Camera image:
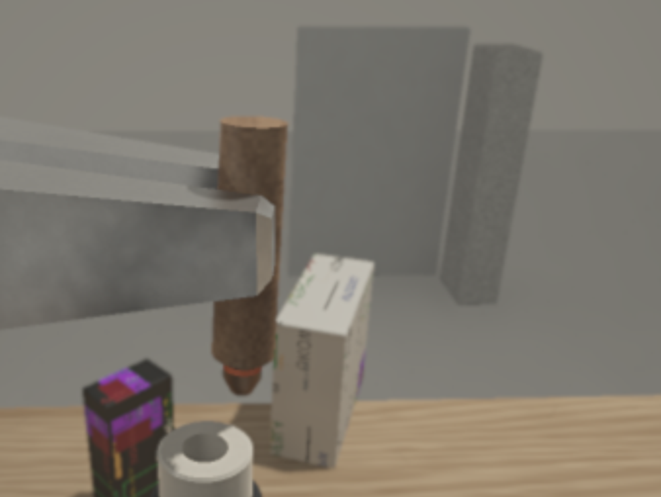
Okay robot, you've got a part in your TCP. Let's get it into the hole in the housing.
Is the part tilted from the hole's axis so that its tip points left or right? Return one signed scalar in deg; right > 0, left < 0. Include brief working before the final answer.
Tip at (241, 390)
30 mm back along its center line: (250, 194)
If it were straight, that would be at (242, 196)
The difference has a component of 8.6 px right
At about 7.56 px/mm, that's 8.6 / 7.56 = 1.1 mm
Its back end leans asin(1.1 / 30) = 2° that way, so its tip points left
So: -2

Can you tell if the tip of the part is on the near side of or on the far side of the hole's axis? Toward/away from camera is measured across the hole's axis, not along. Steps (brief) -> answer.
Tip at (241, 390), hole at (205, 447)
Gap along the axis ≈ 1.1 mm
Pushed straight in, it lands at (241, 396)
Its miss has a component of 50.3 px to the far side
Scale that way ≈ 4.25 px/mm
Offset = 50.3 / 4.25 = 11.8 mm
So: Far side

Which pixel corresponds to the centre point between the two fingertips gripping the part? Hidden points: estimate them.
(277, 224)

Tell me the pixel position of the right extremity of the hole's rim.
(228, 447)

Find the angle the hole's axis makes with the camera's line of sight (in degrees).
52 degrees

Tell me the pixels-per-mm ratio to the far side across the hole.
4.8

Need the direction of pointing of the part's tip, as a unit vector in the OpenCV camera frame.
[-0.04, 0.93, 0.36]

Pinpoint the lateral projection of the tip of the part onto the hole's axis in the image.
(205, 440)
